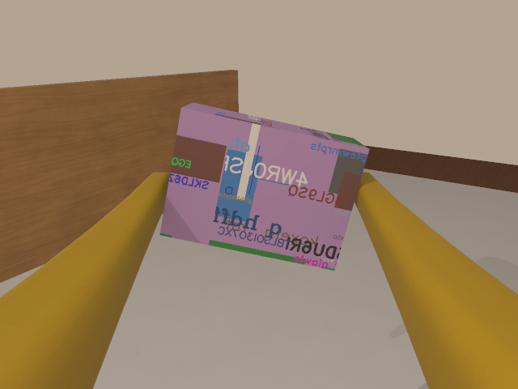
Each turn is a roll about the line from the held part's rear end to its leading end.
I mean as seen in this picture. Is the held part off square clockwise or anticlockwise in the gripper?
Clockwise
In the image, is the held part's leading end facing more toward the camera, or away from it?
Away
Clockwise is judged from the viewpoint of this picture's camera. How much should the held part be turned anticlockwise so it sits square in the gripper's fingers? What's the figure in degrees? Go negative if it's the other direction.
12
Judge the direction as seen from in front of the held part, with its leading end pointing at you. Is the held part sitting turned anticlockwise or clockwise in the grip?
Anticlockwise
